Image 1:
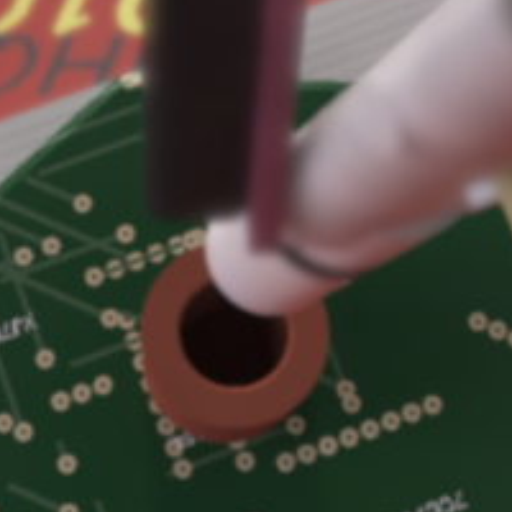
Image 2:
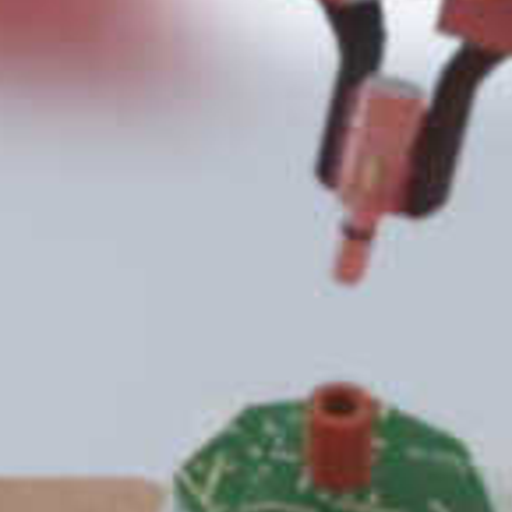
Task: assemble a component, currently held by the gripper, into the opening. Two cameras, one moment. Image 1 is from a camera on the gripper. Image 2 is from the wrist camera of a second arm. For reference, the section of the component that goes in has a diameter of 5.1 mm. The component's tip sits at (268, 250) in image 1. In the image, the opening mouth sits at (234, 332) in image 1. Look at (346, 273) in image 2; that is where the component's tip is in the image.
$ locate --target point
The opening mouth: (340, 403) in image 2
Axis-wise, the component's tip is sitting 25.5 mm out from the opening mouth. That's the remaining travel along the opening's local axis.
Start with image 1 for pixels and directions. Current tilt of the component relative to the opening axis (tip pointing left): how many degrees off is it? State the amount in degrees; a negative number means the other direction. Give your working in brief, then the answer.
Tip at (268, 250)
20 mm back along its center line: (438, 126)
If it were straight, that would be at (313, 136)
The difference has a component of 127.2 px right
At about 35.64 px/mm, that's 127.2 / 35.64 = 3.6 mm
Its rear end leans asin(3.6 / 20) = 10° that way, so its tip points left
Final answer: 10
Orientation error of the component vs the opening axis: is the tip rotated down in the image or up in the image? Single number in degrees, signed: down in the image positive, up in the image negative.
1
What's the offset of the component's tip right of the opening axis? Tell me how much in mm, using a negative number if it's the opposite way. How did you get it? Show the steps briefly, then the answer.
Tip at (268, 250), opening at (234, 332)
Gap along the axis ≈ 25.5 mm
Pushed straight in, it lands at (238, 327)
Its miss has a component of 4.2 px right
Scale that way ≈ 19.0 px/mm
Offset = 4.2 / 19.0 = 0.2 mm
Final answer: 0.2
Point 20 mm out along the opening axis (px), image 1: (255, 277)
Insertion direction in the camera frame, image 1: [0.00, 0.24, 0.97]
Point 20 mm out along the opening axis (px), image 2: (342, 303)
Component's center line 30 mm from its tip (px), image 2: (389, 111)
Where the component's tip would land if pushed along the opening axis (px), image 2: (342, 403)
